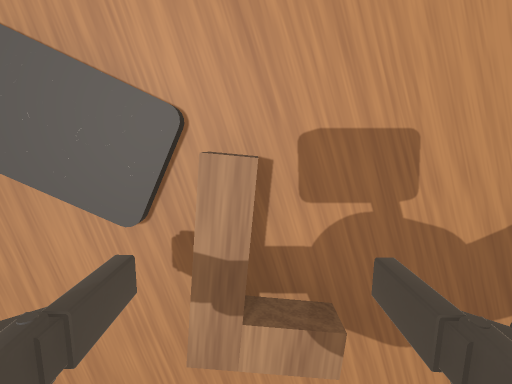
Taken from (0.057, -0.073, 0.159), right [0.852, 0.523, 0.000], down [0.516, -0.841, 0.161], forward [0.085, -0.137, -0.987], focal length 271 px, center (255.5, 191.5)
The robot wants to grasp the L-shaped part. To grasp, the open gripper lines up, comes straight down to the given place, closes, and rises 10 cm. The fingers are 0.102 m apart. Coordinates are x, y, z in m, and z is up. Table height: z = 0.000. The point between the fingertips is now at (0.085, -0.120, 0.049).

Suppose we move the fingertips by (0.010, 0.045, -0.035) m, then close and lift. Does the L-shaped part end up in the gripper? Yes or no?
No

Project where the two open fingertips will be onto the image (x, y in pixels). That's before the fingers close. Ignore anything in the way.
(219, 186) and (408, 188)

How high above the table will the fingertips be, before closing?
0.014 m

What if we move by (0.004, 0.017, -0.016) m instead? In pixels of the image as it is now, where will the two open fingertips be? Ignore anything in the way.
(174, 235) and (385, 237)
